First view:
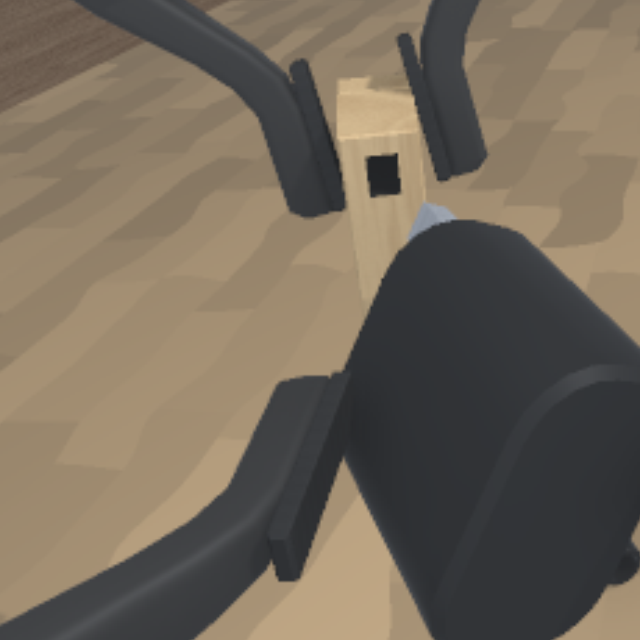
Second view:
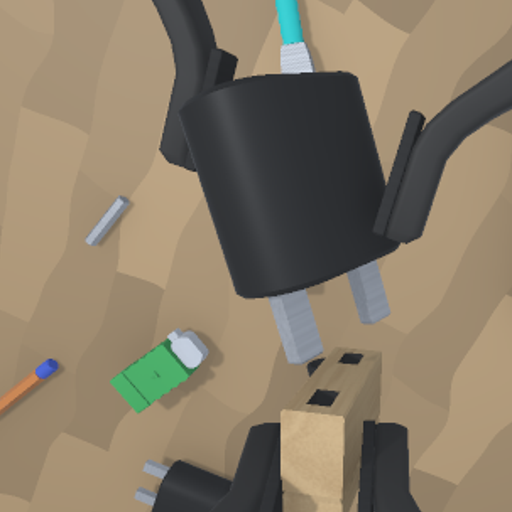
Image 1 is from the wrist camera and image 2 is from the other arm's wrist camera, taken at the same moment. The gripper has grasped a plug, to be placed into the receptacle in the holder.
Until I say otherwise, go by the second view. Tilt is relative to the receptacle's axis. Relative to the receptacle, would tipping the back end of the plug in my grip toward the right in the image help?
Yes
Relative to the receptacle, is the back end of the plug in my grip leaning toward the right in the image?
No
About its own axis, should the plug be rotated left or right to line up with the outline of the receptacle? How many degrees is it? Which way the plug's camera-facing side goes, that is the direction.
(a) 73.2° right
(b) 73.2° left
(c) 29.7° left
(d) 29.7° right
d
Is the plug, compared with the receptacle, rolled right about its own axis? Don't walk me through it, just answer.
no
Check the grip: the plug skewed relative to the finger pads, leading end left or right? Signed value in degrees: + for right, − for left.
32.5
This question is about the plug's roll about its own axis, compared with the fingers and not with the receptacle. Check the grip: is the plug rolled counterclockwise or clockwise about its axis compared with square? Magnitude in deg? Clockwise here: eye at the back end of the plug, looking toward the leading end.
clockwise, 28.8°
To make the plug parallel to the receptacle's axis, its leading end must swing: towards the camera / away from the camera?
away
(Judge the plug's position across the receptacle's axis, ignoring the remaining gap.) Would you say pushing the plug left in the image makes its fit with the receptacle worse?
No
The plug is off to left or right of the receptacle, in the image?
Right
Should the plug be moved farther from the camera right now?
No
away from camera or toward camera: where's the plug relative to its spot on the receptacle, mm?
away from camera, 4 mm
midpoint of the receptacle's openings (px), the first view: (390, 236)
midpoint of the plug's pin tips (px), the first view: (397, 285)
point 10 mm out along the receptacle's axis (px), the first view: (393, 272)
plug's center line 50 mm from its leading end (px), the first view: (554, 499)
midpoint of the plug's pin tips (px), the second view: (344, 338)
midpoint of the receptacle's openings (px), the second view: (338, 376)
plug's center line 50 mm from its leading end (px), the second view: (276, 107)
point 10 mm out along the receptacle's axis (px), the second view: (339, 331)
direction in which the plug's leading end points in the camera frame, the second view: [0.26, 0.95, 0.17]
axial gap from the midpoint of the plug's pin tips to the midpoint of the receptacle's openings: 7 mm
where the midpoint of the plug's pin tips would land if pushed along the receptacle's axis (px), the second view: (343, 368)
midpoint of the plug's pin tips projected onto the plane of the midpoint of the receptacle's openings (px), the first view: (394, 260)
